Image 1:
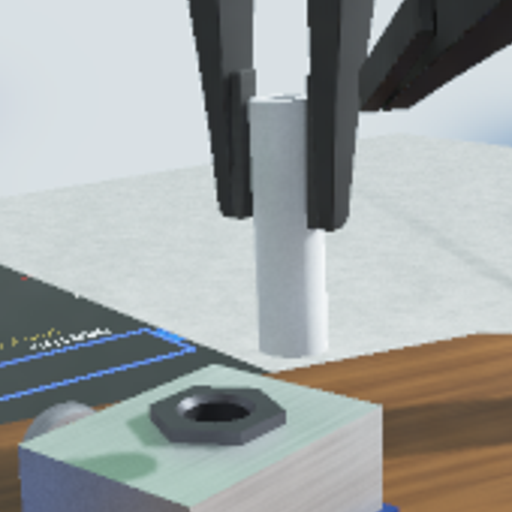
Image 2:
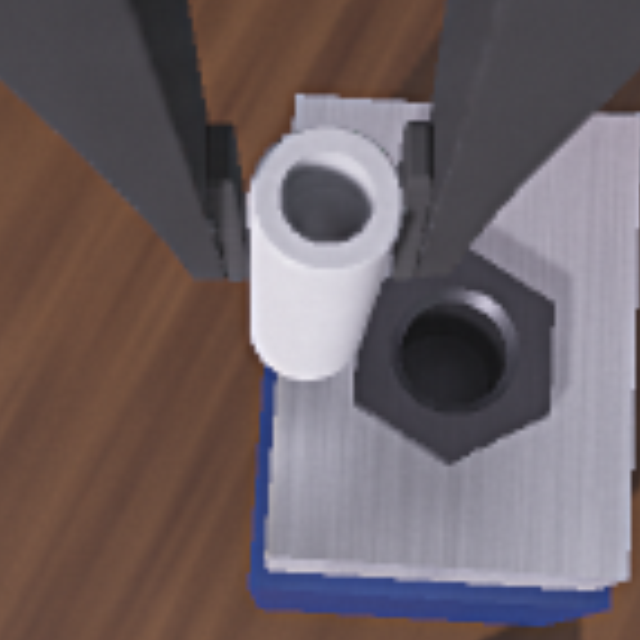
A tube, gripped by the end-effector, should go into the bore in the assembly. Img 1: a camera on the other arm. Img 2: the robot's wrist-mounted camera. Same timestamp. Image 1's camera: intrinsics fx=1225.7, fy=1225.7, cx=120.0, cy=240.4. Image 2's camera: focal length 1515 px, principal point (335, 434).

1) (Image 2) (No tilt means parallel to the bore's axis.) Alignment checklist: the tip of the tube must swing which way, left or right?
right

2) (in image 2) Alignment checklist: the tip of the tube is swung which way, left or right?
left

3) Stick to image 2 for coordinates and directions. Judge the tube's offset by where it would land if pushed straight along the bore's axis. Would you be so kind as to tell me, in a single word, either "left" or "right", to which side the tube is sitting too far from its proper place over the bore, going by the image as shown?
left

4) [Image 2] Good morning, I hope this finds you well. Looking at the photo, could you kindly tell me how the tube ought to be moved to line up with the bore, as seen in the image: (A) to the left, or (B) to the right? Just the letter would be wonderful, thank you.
B

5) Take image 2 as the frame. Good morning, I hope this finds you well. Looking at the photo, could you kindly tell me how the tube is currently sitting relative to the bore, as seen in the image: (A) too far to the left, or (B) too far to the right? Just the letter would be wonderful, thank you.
A
